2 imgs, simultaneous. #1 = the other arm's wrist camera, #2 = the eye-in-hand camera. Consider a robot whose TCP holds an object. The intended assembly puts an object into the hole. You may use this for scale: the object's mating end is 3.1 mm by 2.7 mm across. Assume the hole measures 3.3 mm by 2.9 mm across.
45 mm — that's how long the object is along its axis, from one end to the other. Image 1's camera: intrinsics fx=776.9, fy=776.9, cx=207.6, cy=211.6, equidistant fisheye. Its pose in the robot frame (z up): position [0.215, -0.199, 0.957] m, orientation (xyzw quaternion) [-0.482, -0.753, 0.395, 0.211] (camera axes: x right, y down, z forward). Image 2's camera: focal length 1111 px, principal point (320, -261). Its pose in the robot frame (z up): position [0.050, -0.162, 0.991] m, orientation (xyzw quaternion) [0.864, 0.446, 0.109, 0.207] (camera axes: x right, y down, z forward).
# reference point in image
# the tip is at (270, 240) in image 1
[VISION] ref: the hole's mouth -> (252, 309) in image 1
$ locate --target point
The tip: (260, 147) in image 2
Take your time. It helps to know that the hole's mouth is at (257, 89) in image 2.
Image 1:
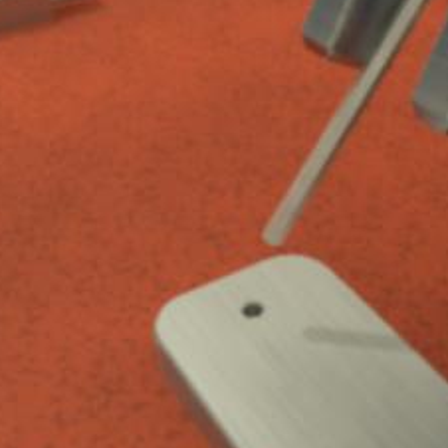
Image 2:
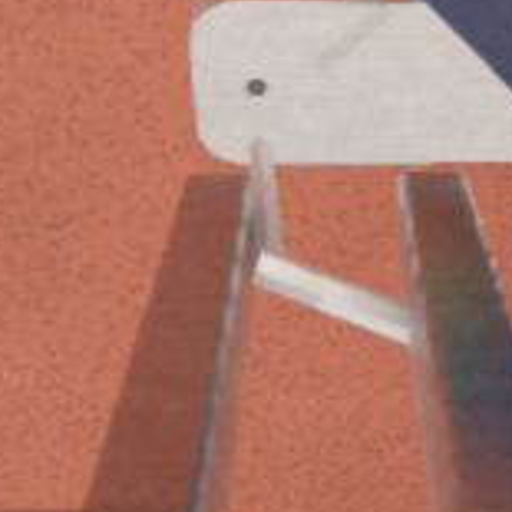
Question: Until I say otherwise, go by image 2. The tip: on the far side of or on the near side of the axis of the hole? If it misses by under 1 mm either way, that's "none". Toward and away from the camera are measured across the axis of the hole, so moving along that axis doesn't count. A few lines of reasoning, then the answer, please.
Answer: Image 2: tip at (260, 147), hole at (257, 89)
Image 1: tip at (270, 240), hole at (252, 309)
Let g be the gap along the axis, d the offset away from image 2's camera, and s the offset to the right in image 2
s ≈ 0.9 mm
In image 2 it looks 7.1 mm out along the axis: 0.7 g + 0.71 d = 7.1
In image 1 it looks 9.5 mm out along the axis: 0.72 g - 0.3 d - 0.63 s = 9.5
Solving: g = 12.9 mm, d = -2.7 mm
=> near side

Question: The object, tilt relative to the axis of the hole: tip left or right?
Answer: left

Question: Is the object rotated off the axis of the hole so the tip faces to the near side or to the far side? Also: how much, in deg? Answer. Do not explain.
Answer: far side, 34°

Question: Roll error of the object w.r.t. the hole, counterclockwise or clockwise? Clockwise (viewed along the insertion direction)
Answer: clockwise

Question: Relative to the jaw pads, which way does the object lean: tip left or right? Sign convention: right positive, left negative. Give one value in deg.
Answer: -4

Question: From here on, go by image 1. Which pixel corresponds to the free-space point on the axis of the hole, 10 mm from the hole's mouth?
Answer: (250, 259)

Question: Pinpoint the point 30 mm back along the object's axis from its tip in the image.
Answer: (382, 57)

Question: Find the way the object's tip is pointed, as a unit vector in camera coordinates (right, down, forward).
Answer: [-0.46, 0.81, 0.36]

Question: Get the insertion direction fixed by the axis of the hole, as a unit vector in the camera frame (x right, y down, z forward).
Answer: [0.06, 0.80, 0.60]

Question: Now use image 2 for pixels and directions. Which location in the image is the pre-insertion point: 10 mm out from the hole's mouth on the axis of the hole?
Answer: (254, 145)

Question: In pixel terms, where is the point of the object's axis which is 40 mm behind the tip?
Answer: (270, 257)

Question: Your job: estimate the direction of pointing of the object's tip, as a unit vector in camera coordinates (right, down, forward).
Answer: [-0.07, 0.11, 0.99]

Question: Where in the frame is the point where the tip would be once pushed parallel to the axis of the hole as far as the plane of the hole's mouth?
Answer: (264, 74)

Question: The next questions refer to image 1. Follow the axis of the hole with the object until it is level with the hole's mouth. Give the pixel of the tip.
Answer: (271, 306)
